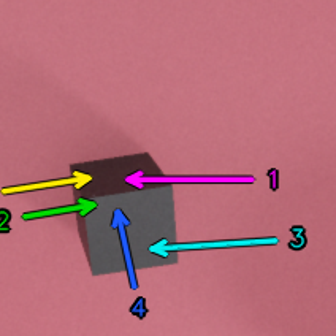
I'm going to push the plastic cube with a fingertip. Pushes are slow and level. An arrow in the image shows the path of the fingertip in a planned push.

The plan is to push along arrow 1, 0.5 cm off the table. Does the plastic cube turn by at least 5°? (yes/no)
yes
